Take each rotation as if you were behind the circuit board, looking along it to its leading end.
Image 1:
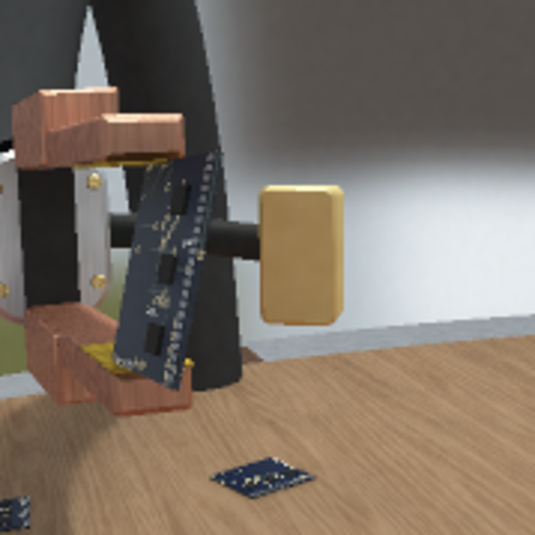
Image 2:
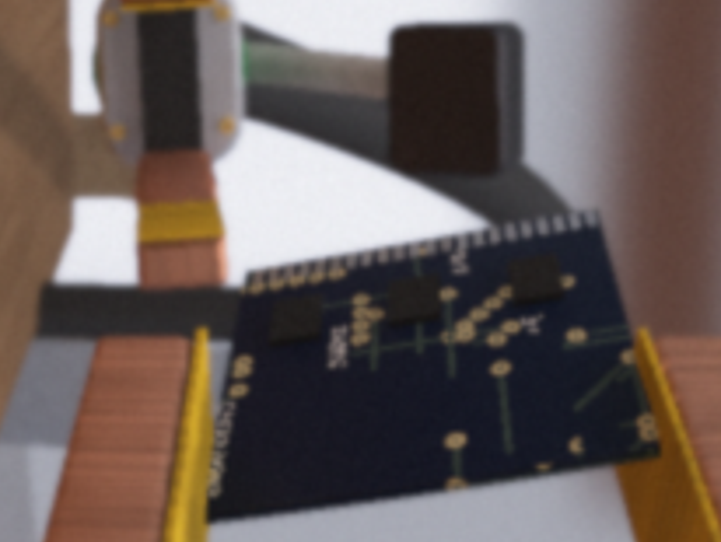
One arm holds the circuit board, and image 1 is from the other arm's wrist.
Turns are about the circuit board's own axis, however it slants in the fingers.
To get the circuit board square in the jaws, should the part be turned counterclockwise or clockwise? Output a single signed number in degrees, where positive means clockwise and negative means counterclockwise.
13.6

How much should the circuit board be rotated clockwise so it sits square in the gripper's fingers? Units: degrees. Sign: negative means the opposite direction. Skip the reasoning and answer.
13.6

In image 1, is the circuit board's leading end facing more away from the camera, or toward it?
toward
